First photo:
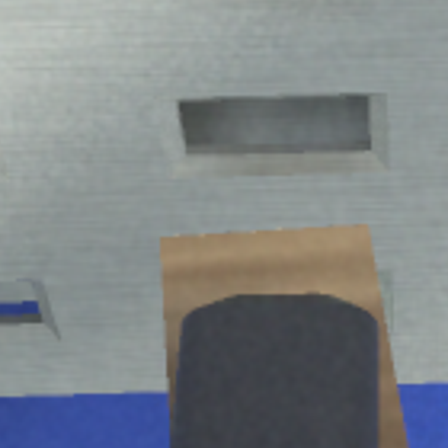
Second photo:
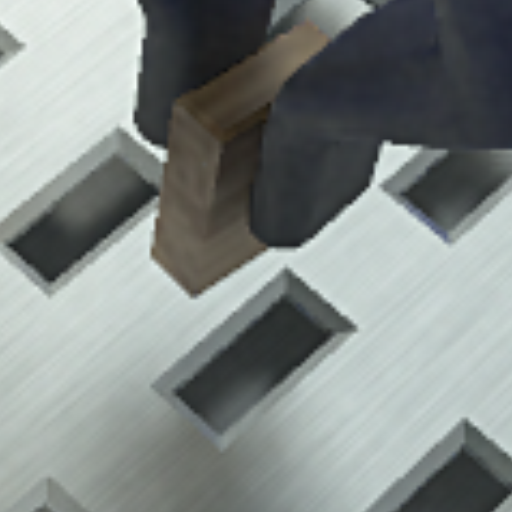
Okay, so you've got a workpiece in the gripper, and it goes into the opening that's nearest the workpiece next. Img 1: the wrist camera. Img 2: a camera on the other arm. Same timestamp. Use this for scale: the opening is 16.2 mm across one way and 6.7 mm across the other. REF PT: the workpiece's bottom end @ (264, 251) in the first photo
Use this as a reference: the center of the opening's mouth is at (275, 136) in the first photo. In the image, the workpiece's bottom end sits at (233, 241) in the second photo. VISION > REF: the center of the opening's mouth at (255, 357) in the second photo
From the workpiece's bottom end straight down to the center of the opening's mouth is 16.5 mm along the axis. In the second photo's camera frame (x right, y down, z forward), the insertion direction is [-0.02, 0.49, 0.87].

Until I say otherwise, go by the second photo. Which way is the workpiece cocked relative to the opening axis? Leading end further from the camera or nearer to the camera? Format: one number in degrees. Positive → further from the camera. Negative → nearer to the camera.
-7
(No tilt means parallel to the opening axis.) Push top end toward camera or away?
toward
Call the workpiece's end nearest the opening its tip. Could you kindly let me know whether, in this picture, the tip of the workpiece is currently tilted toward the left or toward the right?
The tip is tilted toward the left.
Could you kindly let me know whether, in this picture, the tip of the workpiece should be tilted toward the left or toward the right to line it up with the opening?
The tip should be tilted toward the right.
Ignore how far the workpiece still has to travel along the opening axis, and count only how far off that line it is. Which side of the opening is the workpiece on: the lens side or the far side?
the far side
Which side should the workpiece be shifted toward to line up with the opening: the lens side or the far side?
the lens side
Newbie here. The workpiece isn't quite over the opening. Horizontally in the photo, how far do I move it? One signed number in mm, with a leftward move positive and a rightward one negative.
-4 mm
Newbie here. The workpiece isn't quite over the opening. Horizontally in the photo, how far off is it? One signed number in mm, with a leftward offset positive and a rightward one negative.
+4 mm
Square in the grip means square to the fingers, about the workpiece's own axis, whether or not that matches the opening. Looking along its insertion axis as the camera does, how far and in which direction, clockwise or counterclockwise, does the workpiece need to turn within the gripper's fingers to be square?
It needs to turn 5° counterclockwise in the fingers.
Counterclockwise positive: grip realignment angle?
+5°
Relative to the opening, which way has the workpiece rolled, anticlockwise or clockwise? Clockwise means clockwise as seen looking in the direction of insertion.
clockwise
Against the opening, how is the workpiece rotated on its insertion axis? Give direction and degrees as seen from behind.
Clockwise 4°
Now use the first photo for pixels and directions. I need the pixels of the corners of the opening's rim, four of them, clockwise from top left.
(174, 111), (369, 106), (371, 160), (184, 165)
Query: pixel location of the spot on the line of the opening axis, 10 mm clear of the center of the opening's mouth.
(271, 225)
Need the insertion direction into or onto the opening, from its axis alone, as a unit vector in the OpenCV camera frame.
[-0.04, -0.77, 0.63]
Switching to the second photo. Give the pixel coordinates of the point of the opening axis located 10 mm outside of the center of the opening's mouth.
(263, 306)
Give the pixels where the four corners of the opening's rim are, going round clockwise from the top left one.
(171, 386), (286, 285), (337, 328), (222, 430)
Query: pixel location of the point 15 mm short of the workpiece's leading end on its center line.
(254, 136)
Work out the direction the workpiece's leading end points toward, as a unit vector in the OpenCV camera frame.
[-0.07, 0.59, 0.81]
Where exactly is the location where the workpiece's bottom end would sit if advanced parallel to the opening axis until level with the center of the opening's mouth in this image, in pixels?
(220, 327)
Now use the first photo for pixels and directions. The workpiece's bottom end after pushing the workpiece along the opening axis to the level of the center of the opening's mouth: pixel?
(270, 98)
